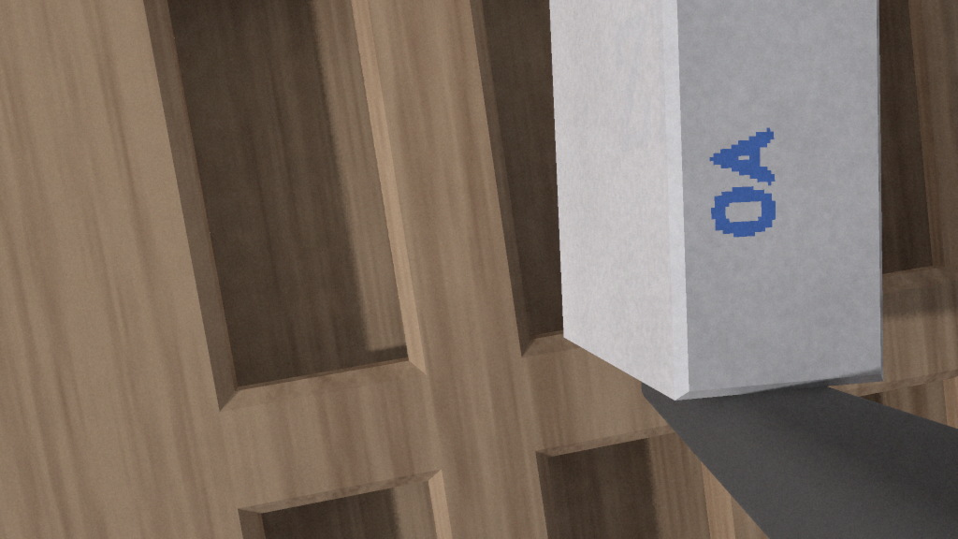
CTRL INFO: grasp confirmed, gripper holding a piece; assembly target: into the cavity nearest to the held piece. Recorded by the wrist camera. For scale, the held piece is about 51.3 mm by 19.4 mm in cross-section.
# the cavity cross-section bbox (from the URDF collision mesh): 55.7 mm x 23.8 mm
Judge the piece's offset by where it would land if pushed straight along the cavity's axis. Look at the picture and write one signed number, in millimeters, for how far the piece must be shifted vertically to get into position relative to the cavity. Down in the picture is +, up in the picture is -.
-1.9 mm
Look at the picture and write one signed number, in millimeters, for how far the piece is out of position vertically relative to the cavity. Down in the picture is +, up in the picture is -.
+1.9 mm
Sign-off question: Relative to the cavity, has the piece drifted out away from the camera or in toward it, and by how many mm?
Out away from the camera, 2.3 mm
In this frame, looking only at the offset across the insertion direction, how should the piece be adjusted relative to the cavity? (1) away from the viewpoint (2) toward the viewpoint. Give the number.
2
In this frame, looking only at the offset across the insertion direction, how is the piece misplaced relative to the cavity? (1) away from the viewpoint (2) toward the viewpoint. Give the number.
1
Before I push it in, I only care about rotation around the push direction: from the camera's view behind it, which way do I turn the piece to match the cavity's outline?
Counterclockwise
